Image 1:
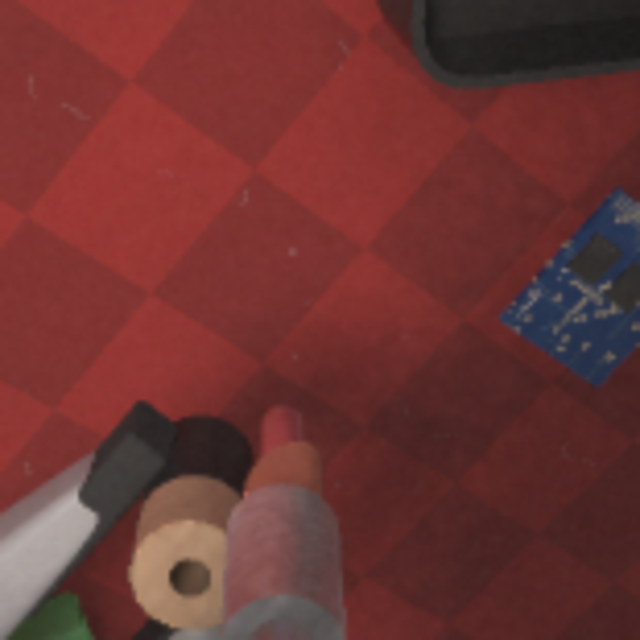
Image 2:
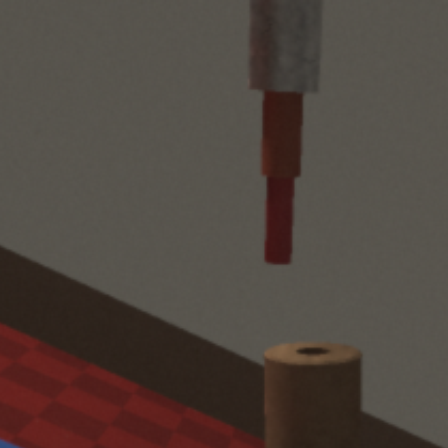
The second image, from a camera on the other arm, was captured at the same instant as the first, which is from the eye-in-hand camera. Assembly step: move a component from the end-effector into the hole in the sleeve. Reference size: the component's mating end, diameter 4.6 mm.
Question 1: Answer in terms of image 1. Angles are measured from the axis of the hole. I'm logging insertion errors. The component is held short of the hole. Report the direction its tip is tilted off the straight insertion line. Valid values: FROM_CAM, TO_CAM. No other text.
TO_CAM

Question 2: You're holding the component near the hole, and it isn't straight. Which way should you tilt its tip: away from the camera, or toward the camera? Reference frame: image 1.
away

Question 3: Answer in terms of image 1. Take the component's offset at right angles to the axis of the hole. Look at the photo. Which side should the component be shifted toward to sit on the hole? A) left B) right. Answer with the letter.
A

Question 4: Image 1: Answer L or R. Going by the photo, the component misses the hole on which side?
R

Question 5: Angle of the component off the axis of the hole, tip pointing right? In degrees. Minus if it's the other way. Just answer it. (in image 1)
0

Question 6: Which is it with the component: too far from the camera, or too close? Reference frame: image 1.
Too close to the camera, 24 mm.

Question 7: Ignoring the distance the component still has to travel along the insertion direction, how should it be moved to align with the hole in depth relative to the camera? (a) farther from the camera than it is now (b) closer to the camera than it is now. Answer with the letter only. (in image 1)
a
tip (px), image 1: (282, 424)
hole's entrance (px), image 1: (190, 578)
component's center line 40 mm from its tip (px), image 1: (282, 603)
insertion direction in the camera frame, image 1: [0.02, -0.49, 0.87]
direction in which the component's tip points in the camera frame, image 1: [0.02, -0.55, 0.84]
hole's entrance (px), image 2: (313, 351)
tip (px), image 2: (277, 262)
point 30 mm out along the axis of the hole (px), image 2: (313, 134)
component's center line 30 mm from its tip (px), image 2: (284, 66)
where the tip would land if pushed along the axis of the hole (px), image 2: (278, 321)
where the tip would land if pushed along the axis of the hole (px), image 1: (282, 394)
